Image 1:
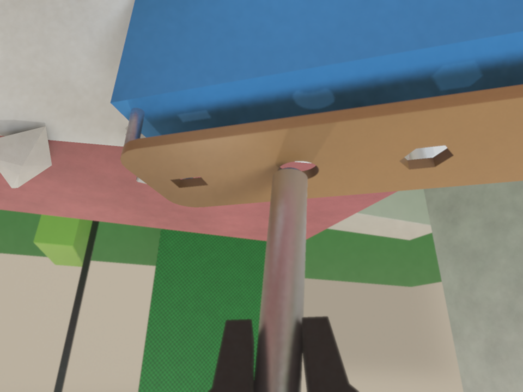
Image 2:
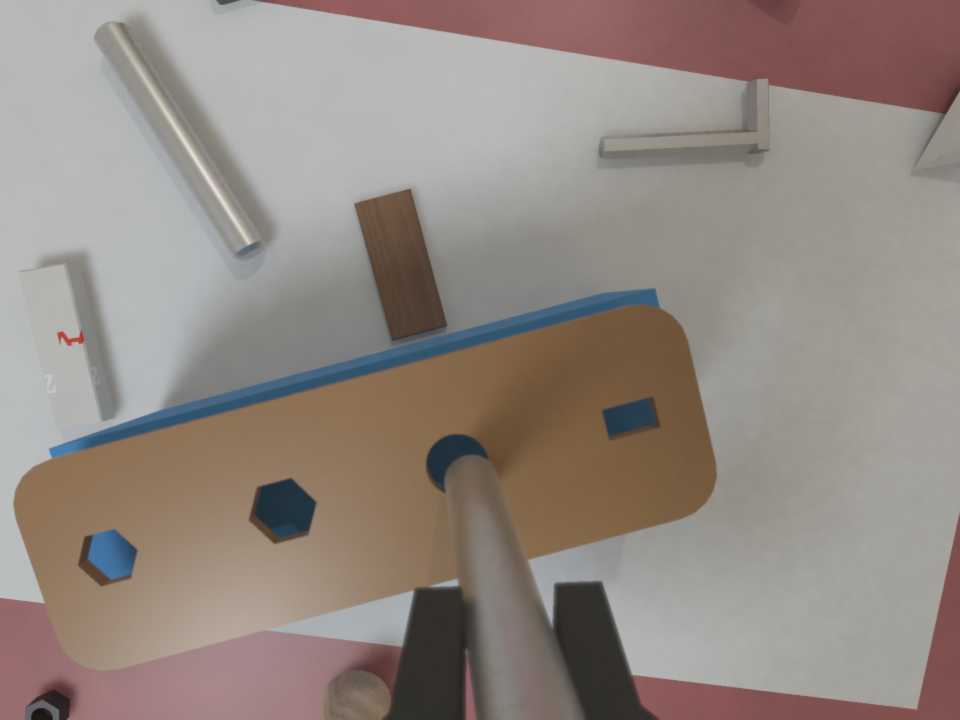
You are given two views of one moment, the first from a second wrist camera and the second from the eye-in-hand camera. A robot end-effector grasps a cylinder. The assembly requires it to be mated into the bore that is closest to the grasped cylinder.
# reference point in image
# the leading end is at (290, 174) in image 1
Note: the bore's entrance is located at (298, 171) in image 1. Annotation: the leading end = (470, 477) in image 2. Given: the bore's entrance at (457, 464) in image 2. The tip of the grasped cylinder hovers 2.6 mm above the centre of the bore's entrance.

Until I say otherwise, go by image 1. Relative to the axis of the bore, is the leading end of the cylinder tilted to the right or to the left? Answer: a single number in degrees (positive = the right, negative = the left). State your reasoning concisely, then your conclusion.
Leading end at (290, 174)
50 mm back along its center line: (281, 314)
If it were straight, that would be at (293, 316)
The difference has a component of 11.1 px to the left
At about 3.28 px/mm, that's 11.1 / 3.28 = 3.4 mm
Its back end leans asin(3.4 / 50) = 4° that way, so its leading end points to the right
Answer: +4

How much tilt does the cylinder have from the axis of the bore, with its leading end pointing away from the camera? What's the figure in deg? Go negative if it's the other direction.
+7

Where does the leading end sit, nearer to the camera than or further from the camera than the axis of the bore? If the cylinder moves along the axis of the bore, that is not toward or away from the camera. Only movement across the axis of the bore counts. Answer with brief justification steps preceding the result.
Image 1: leading end at (290, 174), bore at (298, 171)
Image 2: leading end at (470, 477), bore at (457, 464)
Let g be the gap along the axis, d the offset away from image 1's camera, and s the offset to the right in image 1
s ≈ -3.0 mm
In image 1 it looks 1.0 mm out along the axis: 0.89 g + 0.46 d + 0.01 s = 1.0
In image 2 it looks 2.9 mm out along the axis: 0.26 g - 0.96 d + 0.14 s = 2.9
Solving: g = 2.6 mm, d = -2.8 mm
Answer: nearer

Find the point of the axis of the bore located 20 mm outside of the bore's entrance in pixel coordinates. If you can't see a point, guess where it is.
(299, 220)

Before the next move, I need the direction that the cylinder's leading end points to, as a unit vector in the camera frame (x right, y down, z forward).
[0.09, -0.87, 0.49]

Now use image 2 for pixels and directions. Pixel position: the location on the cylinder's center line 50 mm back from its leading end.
(498, 592)

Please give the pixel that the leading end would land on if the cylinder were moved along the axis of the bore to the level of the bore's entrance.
(470, 474)

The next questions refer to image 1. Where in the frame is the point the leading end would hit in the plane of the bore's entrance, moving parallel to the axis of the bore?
(290, 168)
